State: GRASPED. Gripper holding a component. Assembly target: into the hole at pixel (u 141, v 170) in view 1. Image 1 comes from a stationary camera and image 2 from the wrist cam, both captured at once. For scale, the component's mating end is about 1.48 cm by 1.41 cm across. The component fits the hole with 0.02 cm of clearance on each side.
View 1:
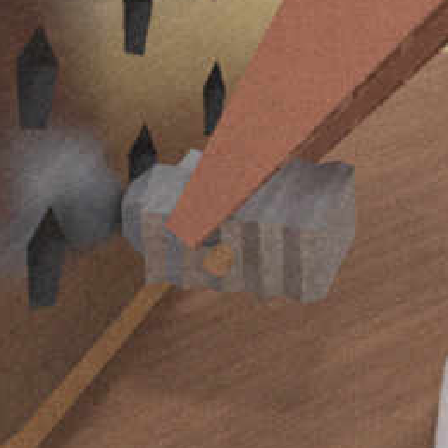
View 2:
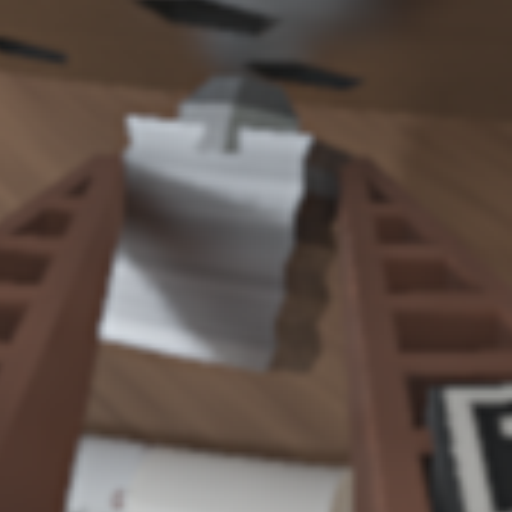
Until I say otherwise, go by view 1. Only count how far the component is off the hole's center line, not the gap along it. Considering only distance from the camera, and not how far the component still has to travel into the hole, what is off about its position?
It is too close to the camera
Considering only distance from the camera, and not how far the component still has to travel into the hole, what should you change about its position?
Move it farther from the camera
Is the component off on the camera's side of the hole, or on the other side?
the camera's side
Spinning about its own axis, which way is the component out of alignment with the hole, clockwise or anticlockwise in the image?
It's out anticlockwise.
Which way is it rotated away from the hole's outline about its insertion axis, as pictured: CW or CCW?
CCW
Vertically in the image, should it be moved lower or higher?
Higher
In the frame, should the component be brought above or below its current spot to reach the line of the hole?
Above
